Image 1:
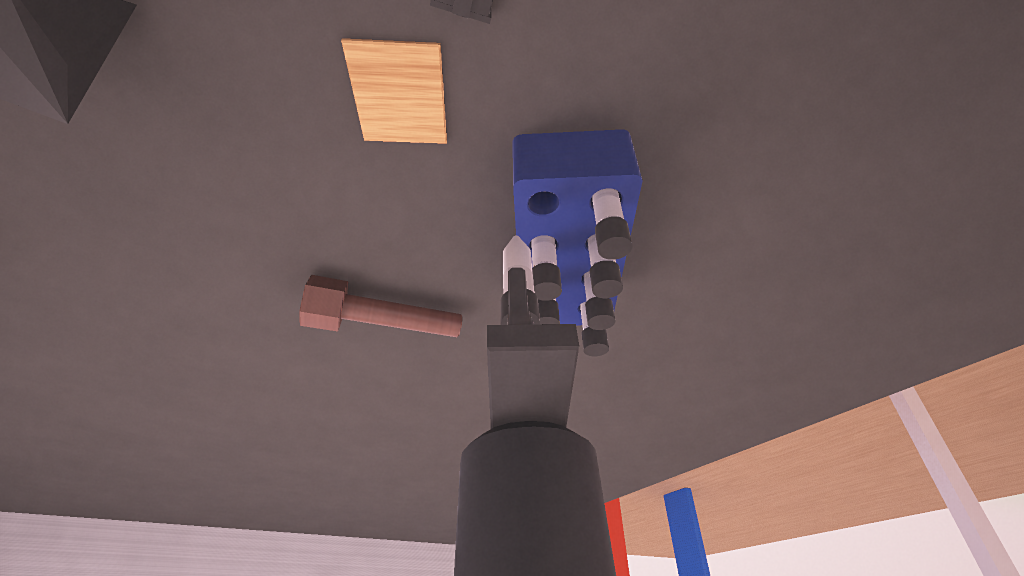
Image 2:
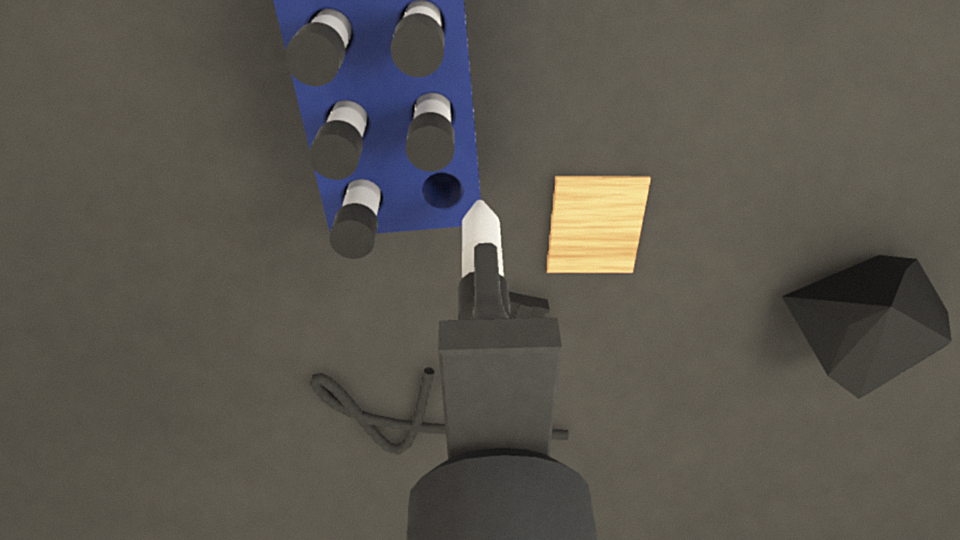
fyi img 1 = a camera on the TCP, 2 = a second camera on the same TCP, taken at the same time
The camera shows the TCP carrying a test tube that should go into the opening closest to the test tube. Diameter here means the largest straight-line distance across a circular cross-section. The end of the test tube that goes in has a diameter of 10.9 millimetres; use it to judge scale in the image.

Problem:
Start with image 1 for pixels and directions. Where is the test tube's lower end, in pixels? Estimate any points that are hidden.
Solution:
(516, 238)
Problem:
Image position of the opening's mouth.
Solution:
(543, 204)
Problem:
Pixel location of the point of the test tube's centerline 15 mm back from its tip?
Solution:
(517, 262)
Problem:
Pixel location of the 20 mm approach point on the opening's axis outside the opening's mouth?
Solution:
(546, 239)
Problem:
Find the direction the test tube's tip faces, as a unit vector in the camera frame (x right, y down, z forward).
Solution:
[-0.02, -0.69, 0.73]
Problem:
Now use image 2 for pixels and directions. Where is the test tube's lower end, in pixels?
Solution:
(479, 203)
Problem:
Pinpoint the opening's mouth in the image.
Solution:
(442, 191)
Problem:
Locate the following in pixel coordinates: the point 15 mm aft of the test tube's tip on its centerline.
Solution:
(481, 235)
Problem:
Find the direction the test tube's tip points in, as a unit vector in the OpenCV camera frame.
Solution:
[-0.02, -0.69, 0.73]
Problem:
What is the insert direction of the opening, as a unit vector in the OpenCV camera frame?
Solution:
[-0.04, -0.56, 0.83]
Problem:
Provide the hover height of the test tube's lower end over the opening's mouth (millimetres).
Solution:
15.8 mm
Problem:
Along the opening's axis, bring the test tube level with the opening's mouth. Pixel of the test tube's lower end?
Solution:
(478, 180)
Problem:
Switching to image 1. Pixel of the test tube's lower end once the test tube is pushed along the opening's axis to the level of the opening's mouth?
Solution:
(515, 210)
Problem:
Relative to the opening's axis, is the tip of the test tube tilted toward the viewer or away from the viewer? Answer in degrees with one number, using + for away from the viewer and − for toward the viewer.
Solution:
9
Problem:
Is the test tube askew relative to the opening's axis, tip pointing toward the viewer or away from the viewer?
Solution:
Away
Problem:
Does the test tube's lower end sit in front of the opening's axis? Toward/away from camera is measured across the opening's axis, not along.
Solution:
No
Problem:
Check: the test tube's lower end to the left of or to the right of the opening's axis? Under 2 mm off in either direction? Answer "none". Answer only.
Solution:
Left
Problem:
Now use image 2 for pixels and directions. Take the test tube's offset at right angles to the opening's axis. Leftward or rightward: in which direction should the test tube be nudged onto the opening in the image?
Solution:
Leftward
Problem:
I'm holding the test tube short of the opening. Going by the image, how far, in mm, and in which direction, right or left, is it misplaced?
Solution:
11.7 mm, right
